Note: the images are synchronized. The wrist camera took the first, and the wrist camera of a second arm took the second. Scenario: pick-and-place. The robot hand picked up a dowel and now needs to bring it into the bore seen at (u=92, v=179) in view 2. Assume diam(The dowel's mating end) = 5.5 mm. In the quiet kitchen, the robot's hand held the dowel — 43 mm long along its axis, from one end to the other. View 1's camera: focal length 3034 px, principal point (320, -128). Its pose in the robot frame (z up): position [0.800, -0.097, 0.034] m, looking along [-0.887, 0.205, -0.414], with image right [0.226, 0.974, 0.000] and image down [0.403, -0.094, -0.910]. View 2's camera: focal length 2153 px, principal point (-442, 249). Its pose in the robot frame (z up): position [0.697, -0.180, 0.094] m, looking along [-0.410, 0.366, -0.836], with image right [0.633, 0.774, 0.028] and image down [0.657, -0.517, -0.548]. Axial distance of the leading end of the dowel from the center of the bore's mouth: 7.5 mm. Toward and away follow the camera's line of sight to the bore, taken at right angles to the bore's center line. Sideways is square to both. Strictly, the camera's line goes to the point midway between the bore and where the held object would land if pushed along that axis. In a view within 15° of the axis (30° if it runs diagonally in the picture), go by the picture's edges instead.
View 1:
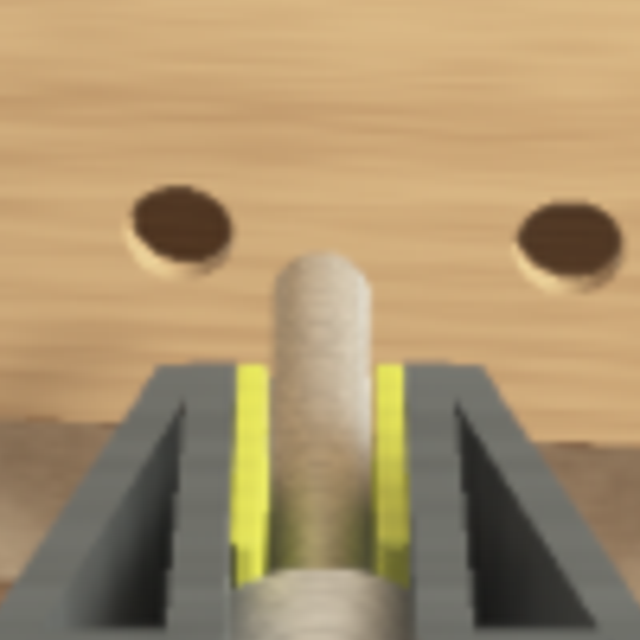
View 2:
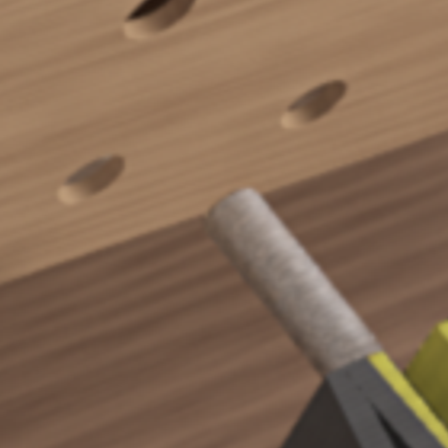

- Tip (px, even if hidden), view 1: (320, 289)
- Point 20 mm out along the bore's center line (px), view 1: (137, 424)
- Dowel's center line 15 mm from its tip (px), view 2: (331, 337)
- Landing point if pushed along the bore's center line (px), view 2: (182, 142)
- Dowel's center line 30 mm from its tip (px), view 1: (320, 614)
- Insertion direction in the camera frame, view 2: [-0.38, -0.78, 0.50]
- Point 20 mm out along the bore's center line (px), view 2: (209, 359)
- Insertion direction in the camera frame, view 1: [0.07, -0.41, 0.91]
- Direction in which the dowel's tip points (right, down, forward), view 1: [0.00, -0.40, 0.91]
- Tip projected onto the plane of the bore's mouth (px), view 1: (329, 222)
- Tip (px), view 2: (226, 206)

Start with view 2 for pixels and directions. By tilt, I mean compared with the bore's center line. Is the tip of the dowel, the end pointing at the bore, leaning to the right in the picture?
No
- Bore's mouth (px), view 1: (179, 233)
